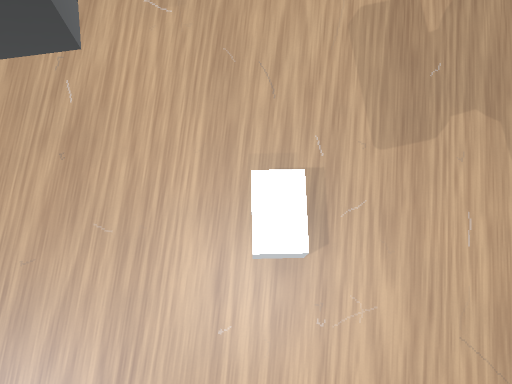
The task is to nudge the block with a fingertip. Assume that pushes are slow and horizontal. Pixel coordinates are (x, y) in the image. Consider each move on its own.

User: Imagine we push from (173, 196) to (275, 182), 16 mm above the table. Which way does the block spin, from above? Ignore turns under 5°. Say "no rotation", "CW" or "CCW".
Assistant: CW

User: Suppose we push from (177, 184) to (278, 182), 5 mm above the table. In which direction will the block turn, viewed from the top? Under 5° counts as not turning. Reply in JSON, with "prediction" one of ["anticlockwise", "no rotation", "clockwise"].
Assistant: {"prediction": "clockwise"}
